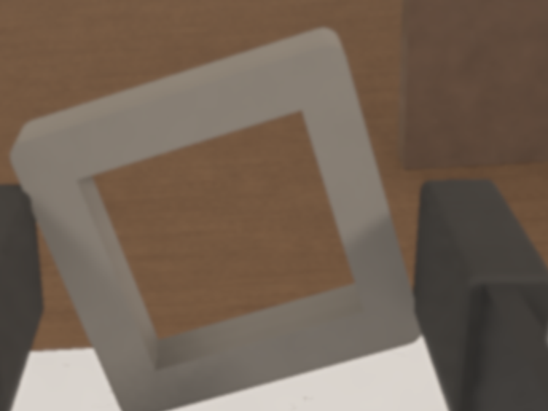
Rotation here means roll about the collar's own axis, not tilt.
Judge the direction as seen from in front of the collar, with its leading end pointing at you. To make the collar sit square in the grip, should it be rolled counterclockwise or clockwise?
Counterclockwise
